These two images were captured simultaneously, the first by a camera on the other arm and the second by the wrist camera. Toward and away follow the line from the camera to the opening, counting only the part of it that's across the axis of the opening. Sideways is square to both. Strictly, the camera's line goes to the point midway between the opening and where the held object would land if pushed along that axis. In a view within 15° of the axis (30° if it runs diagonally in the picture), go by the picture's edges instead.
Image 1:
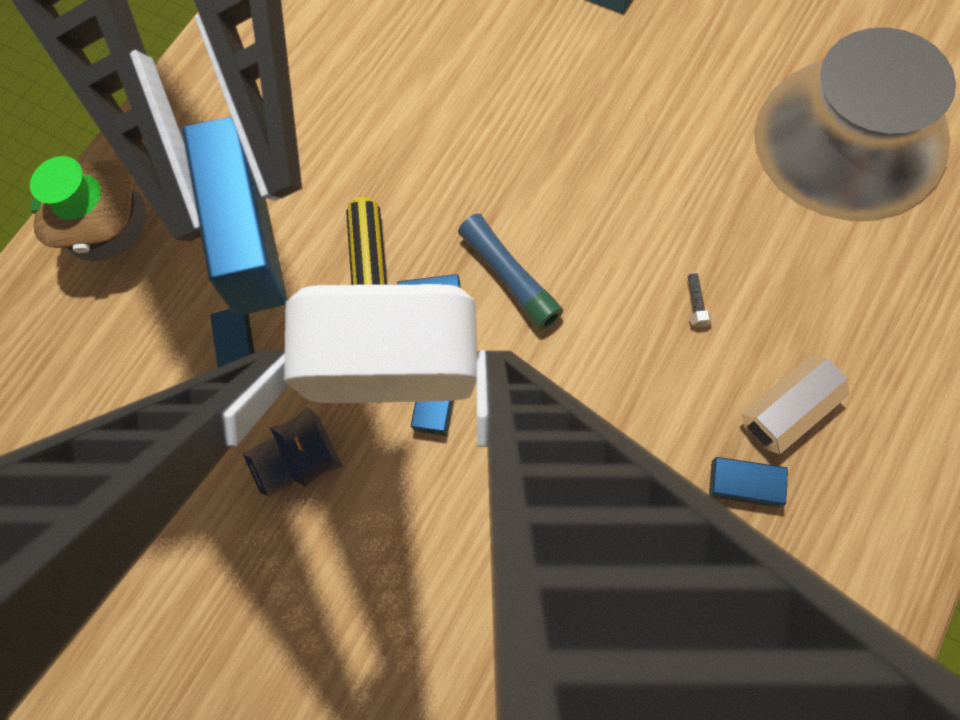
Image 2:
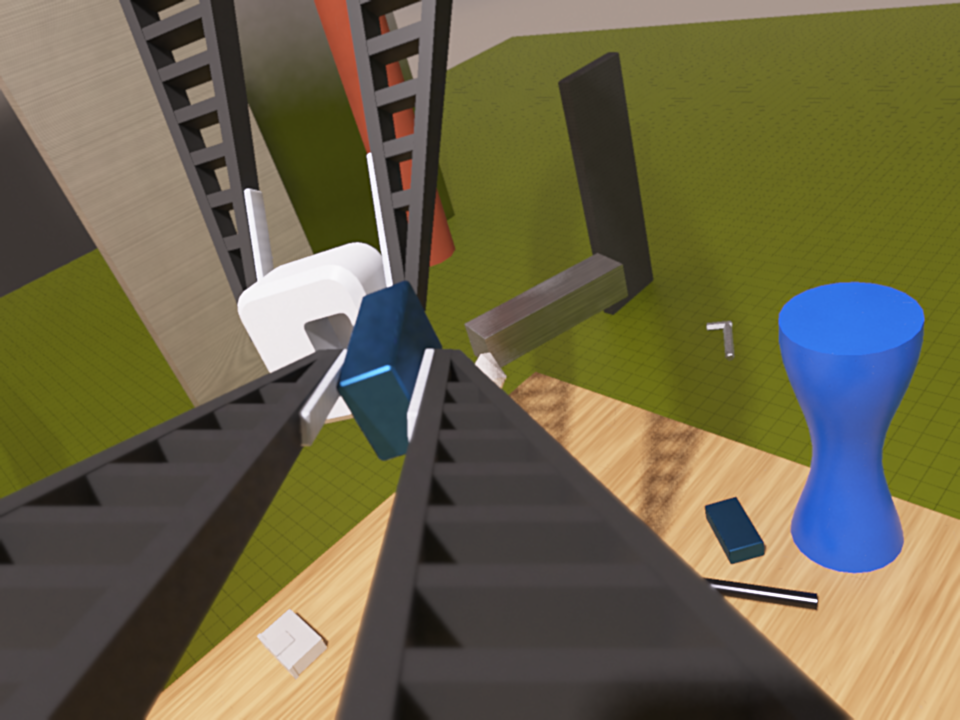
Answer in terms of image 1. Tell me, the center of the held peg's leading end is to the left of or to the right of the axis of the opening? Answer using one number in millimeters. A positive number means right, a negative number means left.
-19.8

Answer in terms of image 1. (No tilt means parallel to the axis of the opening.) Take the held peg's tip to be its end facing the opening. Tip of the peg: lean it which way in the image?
Left

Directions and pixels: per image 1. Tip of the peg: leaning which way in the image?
Right

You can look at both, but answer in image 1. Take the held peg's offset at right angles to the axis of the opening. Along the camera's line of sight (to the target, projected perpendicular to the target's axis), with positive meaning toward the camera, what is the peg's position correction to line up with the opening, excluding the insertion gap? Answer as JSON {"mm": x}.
{"mm": -1.3}

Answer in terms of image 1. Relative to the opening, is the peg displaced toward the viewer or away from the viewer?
Toward the viewer

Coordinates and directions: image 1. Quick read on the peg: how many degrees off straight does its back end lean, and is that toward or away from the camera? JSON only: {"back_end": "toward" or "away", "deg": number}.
{"back_end": "away", "deg": 11}

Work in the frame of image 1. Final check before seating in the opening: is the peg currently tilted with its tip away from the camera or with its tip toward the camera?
It is tilted with its tip 11° toward the camera.

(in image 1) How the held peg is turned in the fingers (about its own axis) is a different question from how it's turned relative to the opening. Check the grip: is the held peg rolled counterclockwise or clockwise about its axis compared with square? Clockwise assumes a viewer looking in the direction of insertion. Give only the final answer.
Counterclockwise

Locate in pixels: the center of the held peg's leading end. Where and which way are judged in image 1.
(251, 293)

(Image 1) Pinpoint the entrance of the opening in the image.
(356, 310)

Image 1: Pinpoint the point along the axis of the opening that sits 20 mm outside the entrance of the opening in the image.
(356, 214)

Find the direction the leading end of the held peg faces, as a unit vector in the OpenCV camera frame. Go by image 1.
[0.27, 0.92, -0.30]

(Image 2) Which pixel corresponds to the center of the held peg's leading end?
(403, 322)

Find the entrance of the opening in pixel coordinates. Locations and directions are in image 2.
(341, 355)

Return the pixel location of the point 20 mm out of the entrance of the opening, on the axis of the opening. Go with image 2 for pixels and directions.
(299, 401)

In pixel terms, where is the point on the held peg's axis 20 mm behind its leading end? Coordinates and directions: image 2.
(393, 375)

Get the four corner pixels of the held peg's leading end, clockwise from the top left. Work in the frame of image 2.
(363, 297), (407, 280), (441, 347), (399, 362)

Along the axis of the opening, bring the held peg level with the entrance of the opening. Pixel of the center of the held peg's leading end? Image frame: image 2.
(407, 318)

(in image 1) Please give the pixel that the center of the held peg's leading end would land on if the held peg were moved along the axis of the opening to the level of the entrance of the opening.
(250, 305)

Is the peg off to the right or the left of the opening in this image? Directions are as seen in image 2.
The right

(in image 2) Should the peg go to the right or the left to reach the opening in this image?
The left
